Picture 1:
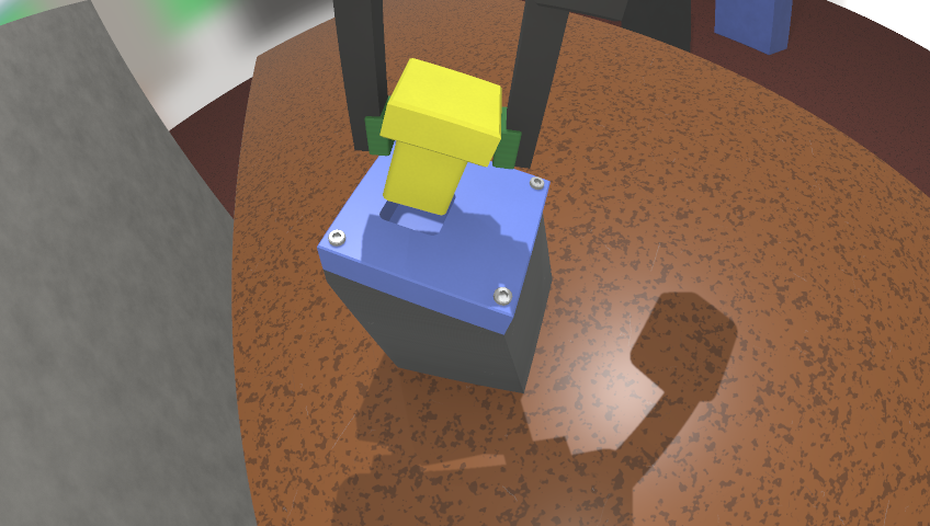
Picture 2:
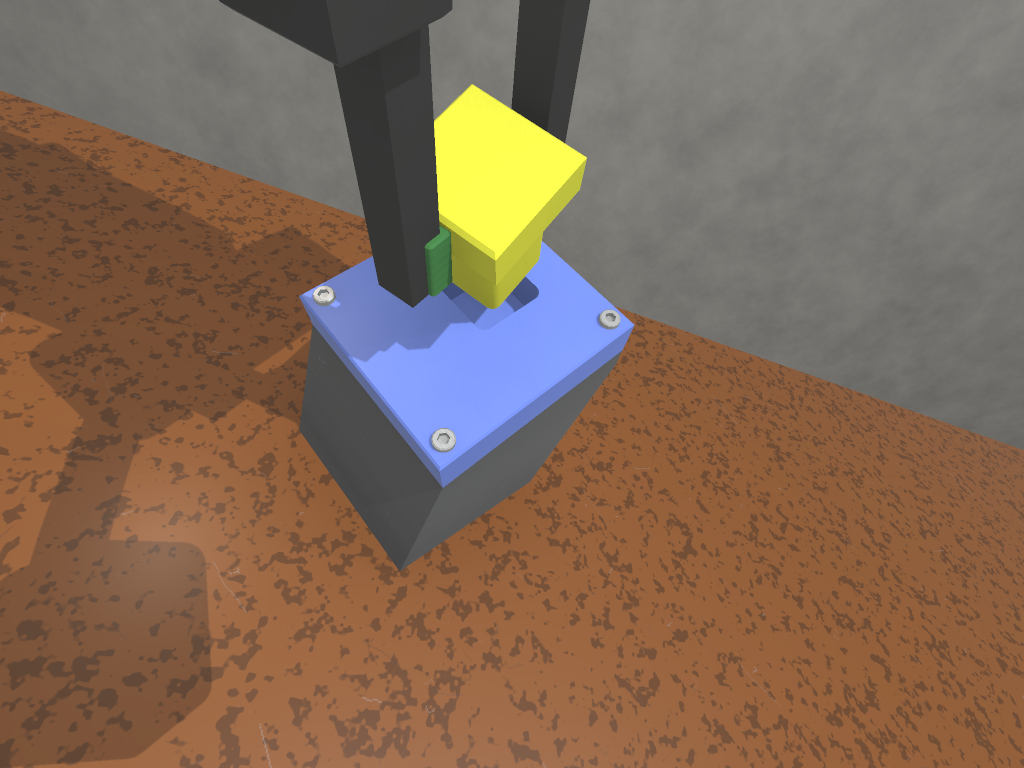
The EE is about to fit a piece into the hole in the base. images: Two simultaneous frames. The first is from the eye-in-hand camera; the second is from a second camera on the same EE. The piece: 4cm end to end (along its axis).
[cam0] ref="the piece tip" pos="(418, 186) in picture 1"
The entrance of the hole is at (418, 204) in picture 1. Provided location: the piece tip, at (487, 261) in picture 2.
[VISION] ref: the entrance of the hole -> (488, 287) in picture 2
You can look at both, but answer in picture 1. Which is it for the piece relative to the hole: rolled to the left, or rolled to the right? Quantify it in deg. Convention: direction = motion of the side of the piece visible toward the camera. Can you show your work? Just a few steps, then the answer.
Across its leading end, its midline runs from (388, 177) to (449, 194)
Matched to the hole, that would run from (390, 173) to (447, 199)
So it's rolled about 12° to the right
Answer: right, 12°

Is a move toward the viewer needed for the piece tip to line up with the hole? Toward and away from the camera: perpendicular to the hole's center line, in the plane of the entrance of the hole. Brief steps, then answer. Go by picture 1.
Picture 1: leading end at (418, 186), hole at (418, 204)
Picture 2: leading end at (487, 261), hole at (488, 287)
Let g be the gap along the axis, d the offset away from picture 1's camera, and s the offset to the right in picture 1
s ≈ -0.3 mm
In picture 1 it looks 6.7 mm out along the axis: 0.66 g + 0.75 d = 6.7
In picture 2 it looks 7.4 mm out along the axis: 0.62 g - 0.39 d - 0.68 s = 7.4
Solving: g = 11.1 mm, d = -0.8 mm
Answer: no

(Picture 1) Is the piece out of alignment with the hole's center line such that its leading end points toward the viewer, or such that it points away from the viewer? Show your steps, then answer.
If it were straight, the piece would be seen about 44° from end-on
It's seen about 49° from end-on
Its rear end leans 49 - 44 = 5° away from the viewer, so its leading end points toward the viewer
Answer: toward
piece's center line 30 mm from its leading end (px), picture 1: (442, 117)
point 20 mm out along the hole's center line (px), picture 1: (421, 166)
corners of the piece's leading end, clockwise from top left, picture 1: (394, 158), (452, 175), (445, 216), (381, 198)
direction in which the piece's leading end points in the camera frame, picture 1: [-0.32, 0.58, 0.75]
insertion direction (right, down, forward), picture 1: [-0.14, 0.55, 0.83]
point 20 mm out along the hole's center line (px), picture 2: (490, 240)
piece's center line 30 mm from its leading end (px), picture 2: (484, 193)
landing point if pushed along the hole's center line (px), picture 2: (486, 285)
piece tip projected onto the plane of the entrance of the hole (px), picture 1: (417, 206)
